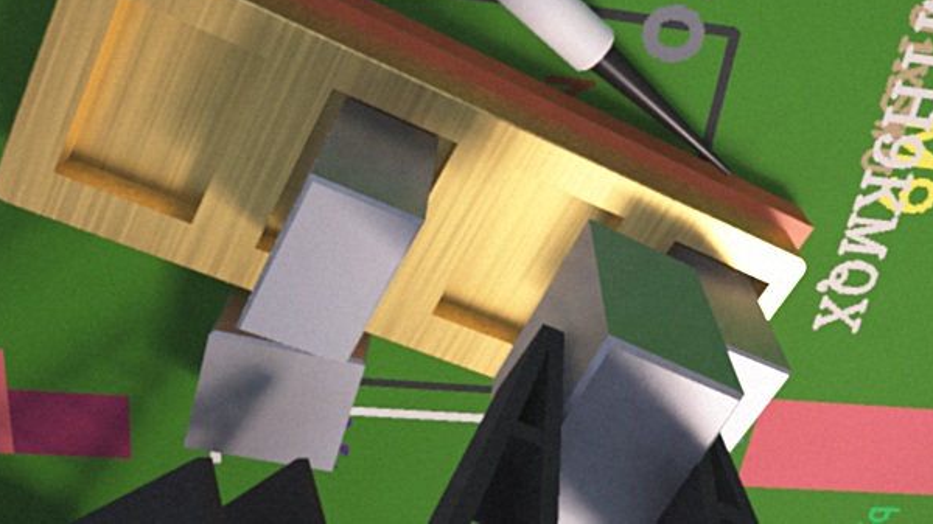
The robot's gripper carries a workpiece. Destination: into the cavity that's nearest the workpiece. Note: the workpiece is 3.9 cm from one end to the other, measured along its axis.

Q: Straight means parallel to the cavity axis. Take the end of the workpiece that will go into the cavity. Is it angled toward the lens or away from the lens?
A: Away from the lens

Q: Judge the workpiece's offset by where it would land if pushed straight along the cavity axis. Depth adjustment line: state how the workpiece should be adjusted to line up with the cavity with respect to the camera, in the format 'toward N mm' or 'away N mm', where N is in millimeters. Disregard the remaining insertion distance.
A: away 15.1 mm

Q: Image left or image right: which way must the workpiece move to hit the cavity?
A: Image left

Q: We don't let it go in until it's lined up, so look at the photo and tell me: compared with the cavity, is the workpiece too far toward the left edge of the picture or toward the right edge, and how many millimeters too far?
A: Toward the right edge, 12.9 mm

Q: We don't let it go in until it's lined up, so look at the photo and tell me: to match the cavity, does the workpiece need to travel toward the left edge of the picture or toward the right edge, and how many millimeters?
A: Toward the left edge, 12.9 mm
